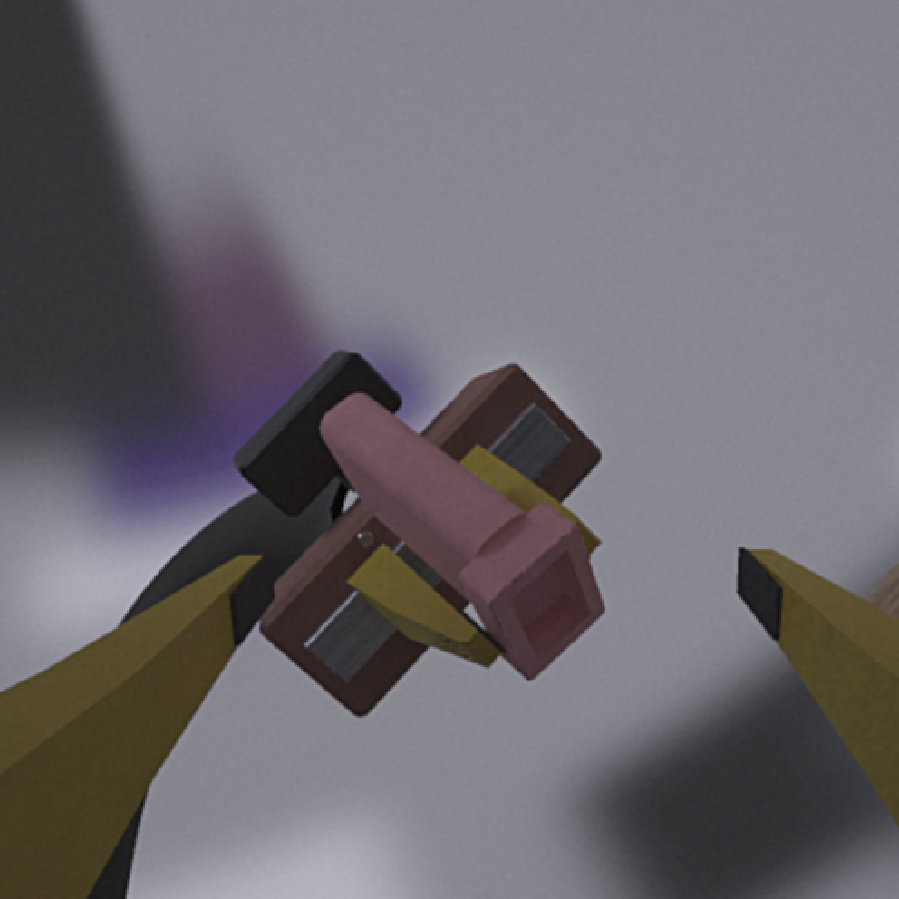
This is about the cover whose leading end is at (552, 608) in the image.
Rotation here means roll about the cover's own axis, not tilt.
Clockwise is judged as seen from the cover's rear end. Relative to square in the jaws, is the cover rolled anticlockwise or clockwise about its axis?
anticlockwise
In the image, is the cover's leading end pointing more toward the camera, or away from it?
toward
